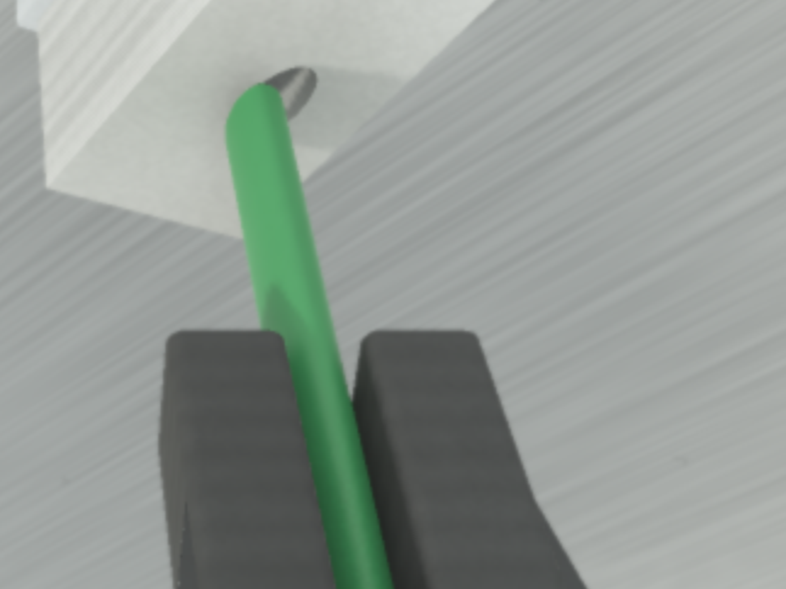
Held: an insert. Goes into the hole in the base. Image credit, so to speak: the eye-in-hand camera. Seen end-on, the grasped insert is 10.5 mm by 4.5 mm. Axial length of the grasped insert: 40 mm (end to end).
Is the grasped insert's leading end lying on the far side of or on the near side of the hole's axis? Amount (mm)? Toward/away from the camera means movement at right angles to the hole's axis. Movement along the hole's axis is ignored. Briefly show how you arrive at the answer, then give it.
Tip at [253, 119], hole at [270, 106]
Gap along the axis ≈ 1.9 mm
Pushed straight in, it lands at [249, 99]
Its miss has a component of 10.4 px to the near side
Scale that way ≈ 7.55 px/mm
Offset = 10.4 / 7.55 = 1.4 mm
Answer: near side, 1.4 mm
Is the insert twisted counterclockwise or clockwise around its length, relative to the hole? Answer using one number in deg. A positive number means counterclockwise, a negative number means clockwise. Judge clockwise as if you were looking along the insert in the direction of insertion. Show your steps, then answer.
Across its tip, its midline runs from [230, 120] to [275, 118]
Matched to the hole, that would run from [233, 114] to [272, 124]
So it's rolled about 26° counterclockwise
Answer: 26
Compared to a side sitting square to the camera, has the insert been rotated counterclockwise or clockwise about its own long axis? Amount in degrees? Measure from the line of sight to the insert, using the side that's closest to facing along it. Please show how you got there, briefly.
Across its tip, its midline runs from [230, 120] to [275, 118]
Square to the camera, that would run from [230, 123] to [275, 115]
So it's rolled about 13° clockwise
Answer: clockwise, 13°
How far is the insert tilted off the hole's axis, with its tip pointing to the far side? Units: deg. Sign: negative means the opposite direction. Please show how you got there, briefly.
Tip at [253, 119]
30 mm back along its center line: [334, 511]
If it were straight, that would be at [321, 508]
The difference has a component of 5.0 px to the far side
At about 6.61 px/mm, that's 5.0 / 6.61 = 0.8 mm
Its tail end leans asin(0.8 / 30) = 2° that way, so its tip points to the near side
Answer: -2
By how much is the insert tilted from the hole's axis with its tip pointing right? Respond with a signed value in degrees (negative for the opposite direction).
-1
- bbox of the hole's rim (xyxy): [224, 66, 317, 144]
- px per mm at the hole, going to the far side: 7.5
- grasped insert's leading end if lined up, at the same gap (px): [273, 127]
